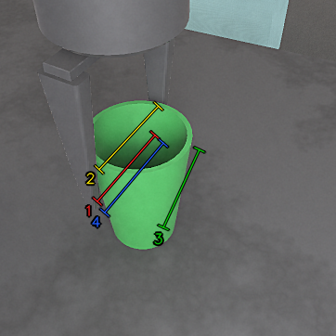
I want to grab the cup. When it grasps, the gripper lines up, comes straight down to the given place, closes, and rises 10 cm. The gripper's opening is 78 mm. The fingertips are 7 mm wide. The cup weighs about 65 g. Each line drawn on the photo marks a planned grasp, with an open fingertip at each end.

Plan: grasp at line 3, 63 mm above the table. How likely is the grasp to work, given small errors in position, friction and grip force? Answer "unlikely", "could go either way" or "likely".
unlikely
